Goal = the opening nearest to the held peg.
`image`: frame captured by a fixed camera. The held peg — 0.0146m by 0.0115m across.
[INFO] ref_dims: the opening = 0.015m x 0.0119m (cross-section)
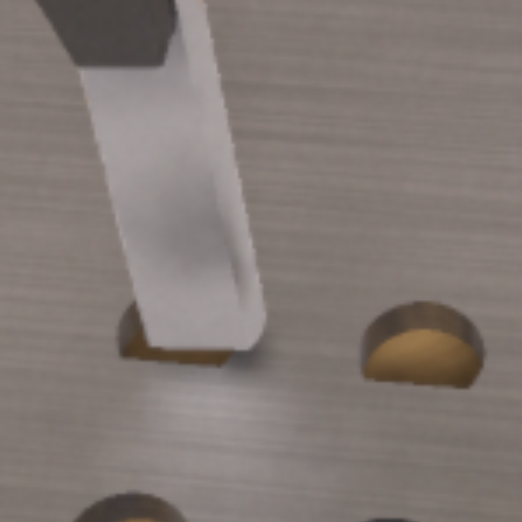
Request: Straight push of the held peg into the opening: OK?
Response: No. Tilt the held peg's rear end 6 degrees closer to the camera, pivoting on its leading end. Move the held peg 3 mm left and 1 mm farther from the camera. Then guide it straight in.

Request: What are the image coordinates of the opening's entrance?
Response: (178, 332)

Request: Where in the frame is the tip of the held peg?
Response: (206, 325)

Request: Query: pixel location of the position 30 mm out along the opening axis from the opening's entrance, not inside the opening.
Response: (146, 176)

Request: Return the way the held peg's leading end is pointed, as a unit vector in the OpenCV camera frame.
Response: [0.12, 0.77, 0.63]

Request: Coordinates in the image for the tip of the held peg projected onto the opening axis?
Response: (176, 323)

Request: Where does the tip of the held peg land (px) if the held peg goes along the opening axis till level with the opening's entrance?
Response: (207, 334)

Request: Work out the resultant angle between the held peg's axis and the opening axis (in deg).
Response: 6 degrees
